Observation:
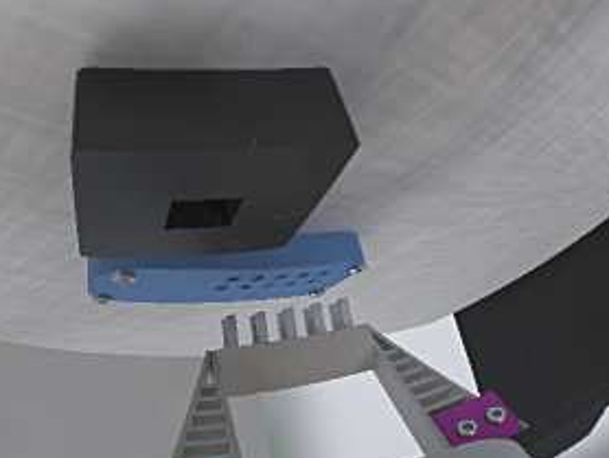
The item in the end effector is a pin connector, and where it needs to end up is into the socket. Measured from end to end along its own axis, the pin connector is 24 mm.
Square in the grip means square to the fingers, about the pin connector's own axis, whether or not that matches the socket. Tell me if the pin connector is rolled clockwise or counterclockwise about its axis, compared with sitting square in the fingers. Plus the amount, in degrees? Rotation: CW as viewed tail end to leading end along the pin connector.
0°

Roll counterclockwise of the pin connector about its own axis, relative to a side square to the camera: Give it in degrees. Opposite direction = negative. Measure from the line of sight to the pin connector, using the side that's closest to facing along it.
-15

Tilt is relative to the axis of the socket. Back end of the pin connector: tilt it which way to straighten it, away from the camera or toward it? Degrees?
Toward the camera, 4°

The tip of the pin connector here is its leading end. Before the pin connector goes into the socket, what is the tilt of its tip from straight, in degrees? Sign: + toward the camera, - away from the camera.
+4°

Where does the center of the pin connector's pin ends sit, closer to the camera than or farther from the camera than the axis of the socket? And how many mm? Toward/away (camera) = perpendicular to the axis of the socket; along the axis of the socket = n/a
Hard to tell from this view: somewhere between 14.0 mm closer and 2.0 mm closer. A closer look or another angle would help.

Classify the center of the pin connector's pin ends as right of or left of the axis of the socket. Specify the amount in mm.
Right, 0.8 mm

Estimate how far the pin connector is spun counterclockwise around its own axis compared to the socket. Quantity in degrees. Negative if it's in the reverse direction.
17
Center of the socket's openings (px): [275, 281]
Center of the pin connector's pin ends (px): [284, 310]
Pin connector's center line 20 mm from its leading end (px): [294, 374]
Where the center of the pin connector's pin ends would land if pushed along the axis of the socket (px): [277, 274]
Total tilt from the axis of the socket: 5°
